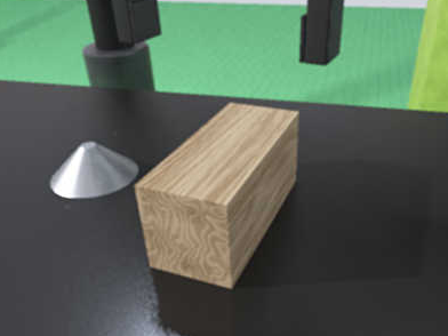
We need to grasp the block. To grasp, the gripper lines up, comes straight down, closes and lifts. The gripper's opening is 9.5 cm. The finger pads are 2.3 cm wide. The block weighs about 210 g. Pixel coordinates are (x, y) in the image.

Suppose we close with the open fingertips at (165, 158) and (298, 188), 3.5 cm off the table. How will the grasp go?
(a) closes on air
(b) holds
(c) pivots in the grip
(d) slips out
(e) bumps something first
b
